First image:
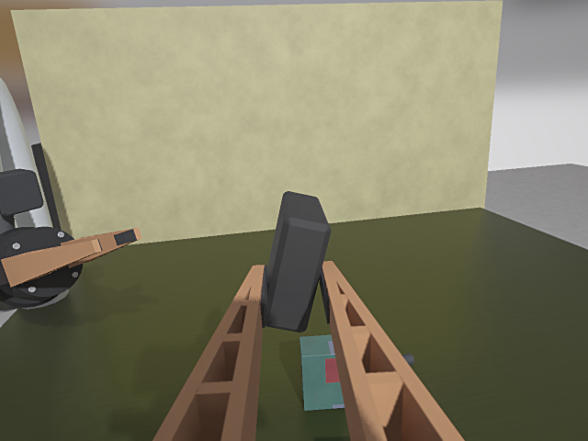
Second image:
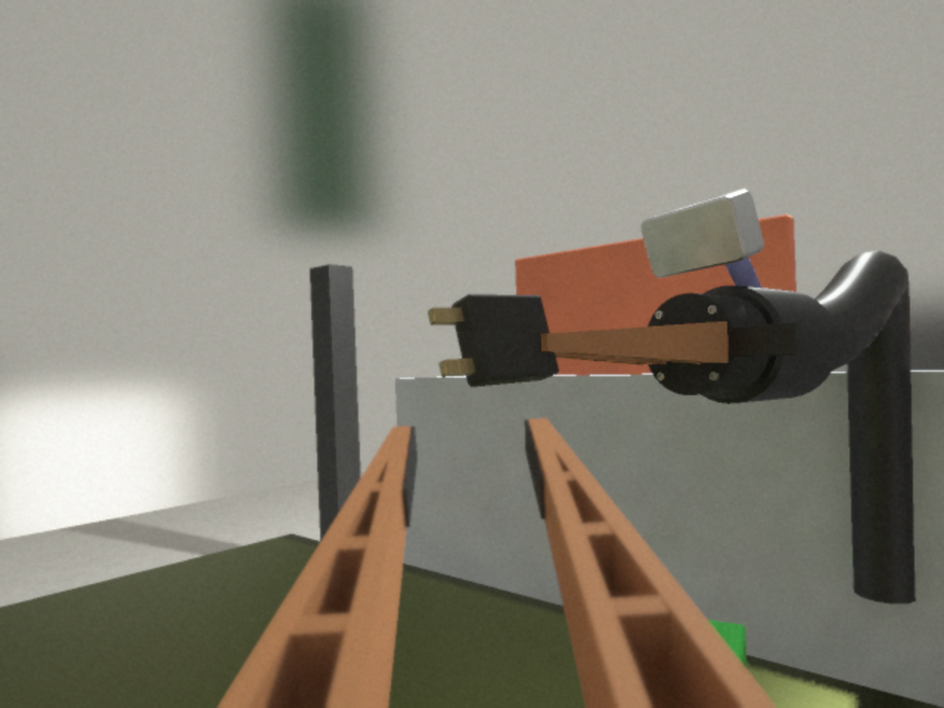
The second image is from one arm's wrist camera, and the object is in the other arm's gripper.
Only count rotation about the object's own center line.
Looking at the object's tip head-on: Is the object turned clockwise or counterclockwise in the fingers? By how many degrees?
counterclockwise, 15°
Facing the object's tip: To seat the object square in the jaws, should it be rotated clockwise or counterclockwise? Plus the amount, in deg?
clockwise, 15°
